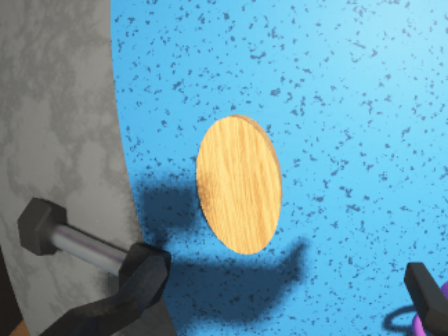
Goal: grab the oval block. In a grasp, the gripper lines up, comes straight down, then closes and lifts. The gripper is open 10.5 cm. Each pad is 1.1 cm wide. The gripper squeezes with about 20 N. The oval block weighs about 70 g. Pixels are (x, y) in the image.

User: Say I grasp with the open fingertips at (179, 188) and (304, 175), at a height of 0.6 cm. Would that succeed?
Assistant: Yes
